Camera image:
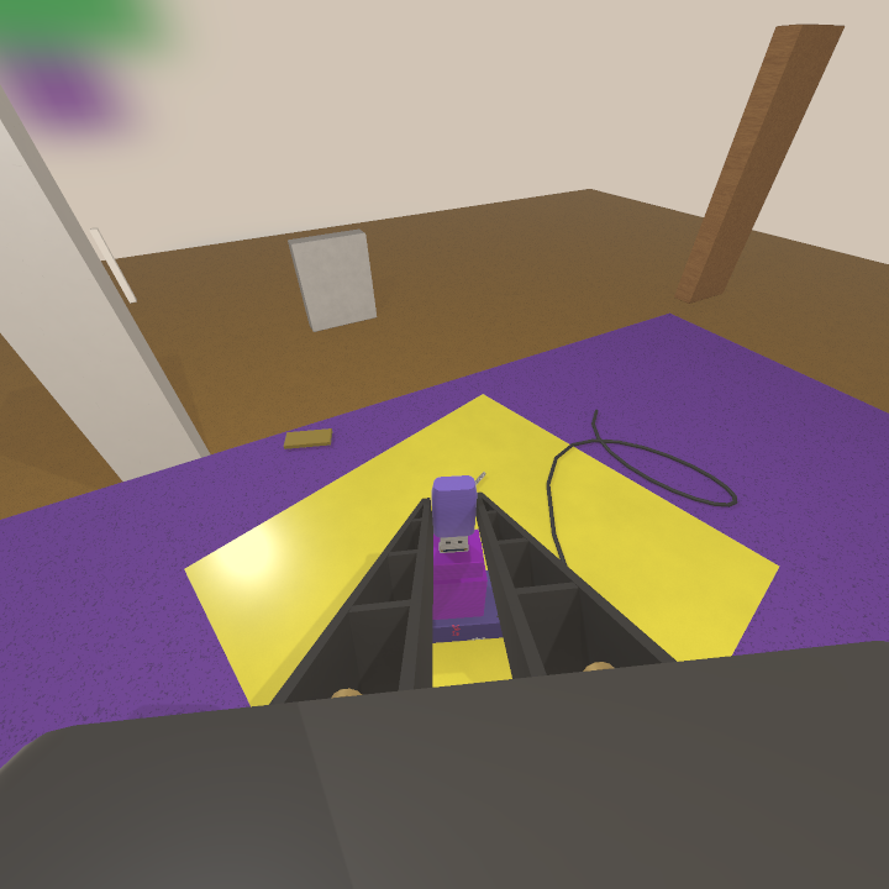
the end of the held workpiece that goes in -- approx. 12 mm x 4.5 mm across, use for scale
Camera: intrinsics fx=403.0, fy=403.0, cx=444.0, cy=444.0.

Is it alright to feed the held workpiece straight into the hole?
Yes. It's lined up and straight, so guide it straight in.
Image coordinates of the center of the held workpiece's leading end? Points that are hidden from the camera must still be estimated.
(453, 545)
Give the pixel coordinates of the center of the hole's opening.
(453, 546)
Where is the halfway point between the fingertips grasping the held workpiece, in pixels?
(453, 508)
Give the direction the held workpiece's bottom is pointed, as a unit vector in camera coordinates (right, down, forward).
[0.01, 0.73, 0.68]
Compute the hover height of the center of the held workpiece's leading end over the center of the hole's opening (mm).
1.1 mm
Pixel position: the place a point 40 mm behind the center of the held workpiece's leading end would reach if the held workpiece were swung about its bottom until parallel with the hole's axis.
(453, 486)
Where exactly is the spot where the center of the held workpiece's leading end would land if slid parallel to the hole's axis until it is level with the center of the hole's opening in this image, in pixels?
(453, 546)
